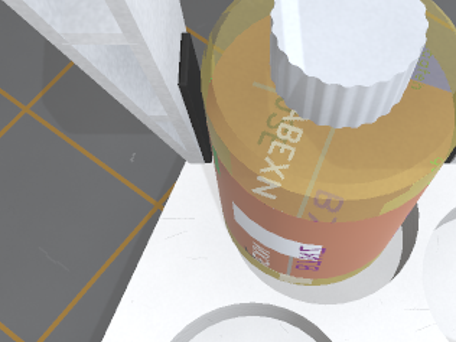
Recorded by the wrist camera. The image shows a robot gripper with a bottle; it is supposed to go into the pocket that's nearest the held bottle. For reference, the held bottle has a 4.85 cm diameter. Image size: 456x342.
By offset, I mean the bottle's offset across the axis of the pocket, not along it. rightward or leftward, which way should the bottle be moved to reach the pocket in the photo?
rightward
